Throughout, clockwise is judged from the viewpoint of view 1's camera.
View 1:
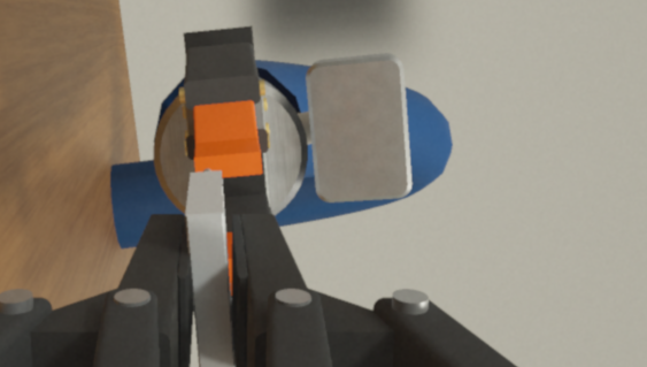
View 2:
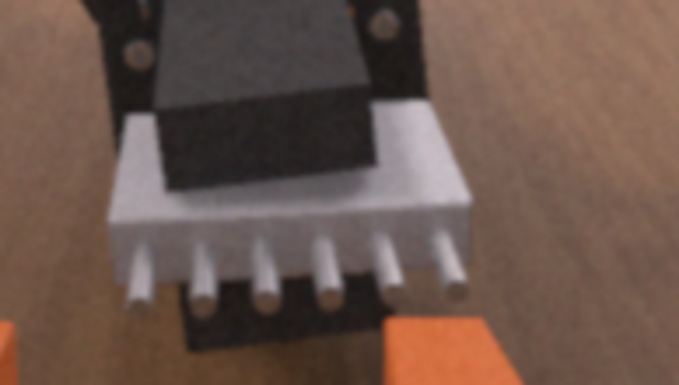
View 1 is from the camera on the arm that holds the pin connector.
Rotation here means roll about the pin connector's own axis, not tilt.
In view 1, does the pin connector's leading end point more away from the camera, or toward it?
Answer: Away
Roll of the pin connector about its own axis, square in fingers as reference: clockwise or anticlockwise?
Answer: Anticlockwise
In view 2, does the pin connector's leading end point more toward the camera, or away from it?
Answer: Toward
